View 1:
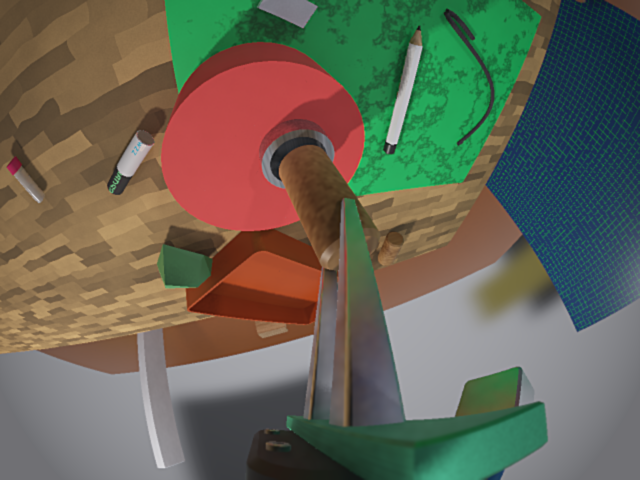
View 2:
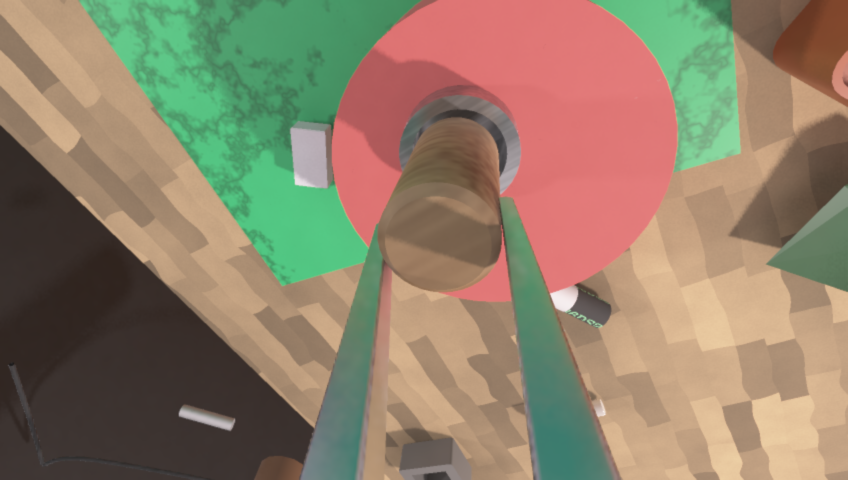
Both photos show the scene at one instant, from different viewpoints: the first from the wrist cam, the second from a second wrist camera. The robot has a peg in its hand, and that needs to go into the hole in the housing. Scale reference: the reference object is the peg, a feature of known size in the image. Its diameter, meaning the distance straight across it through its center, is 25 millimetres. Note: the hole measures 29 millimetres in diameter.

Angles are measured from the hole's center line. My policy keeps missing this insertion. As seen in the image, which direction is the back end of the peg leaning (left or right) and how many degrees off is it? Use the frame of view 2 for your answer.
Left, 2 degrees
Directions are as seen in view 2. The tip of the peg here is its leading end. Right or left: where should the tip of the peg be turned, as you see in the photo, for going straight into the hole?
left
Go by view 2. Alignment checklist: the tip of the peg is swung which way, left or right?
right
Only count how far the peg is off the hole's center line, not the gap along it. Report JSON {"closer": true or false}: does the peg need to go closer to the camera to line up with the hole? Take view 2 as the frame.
{"closer": false}
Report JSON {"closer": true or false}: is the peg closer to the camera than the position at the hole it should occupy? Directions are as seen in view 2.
{"closer": true}
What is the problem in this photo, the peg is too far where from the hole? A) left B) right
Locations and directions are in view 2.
A
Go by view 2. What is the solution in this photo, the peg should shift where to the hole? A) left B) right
B
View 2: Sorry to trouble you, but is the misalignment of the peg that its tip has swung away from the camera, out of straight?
Yes
